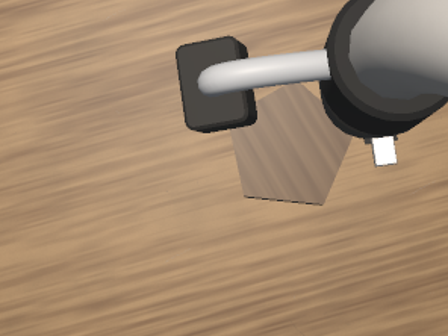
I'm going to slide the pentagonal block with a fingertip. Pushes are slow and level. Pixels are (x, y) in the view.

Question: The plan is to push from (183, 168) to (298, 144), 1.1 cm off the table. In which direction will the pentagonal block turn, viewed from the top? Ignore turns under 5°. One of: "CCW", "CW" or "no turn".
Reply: no turn
